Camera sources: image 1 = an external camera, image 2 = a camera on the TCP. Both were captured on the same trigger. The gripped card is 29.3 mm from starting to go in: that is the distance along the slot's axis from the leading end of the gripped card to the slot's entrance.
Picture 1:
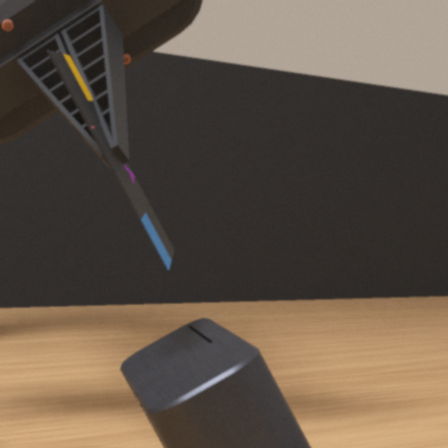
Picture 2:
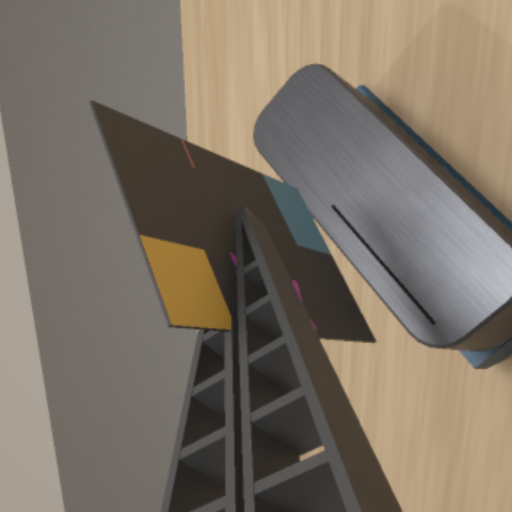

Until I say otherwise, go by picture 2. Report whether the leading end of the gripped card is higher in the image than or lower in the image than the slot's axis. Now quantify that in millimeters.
lower, 4.3 mm
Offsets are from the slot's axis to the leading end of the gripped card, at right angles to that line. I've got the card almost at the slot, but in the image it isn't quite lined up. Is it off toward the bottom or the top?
bottom
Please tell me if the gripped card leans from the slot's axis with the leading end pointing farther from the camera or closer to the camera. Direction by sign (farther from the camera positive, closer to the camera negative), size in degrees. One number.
0.0
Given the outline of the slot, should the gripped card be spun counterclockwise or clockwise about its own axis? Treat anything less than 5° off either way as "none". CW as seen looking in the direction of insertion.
counterclockwise
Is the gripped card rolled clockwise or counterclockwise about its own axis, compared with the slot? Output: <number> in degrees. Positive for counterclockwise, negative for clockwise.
-11.3
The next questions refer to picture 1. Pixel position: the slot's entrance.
(199, 333)
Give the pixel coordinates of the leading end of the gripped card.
(170, 260)
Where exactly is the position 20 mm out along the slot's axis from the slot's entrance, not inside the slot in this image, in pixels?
(174, 287)
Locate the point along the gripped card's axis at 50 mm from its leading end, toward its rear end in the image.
(106, 141)
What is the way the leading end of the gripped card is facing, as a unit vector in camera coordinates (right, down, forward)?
[0.47, 0.87, 0.16]
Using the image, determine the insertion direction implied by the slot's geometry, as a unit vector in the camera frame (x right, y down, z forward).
[0.47, 0.87, 0.16]
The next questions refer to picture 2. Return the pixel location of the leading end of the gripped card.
(333, 260)
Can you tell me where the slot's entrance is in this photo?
(379, 260)
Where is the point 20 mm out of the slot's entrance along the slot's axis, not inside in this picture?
(353, 252)
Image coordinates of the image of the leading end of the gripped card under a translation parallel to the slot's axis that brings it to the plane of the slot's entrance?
(375, 272)
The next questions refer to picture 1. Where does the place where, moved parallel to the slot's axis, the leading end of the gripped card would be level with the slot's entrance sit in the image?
(207, 328)
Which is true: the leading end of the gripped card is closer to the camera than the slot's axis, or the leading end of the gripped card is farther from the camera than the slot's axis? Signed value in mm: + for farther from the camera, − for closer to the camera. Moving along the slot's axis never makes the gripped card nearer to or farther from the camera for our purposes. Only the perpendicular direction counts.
2.3
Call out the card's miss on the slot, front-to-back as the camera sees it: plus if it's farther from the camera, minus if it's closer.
+2.3 mm
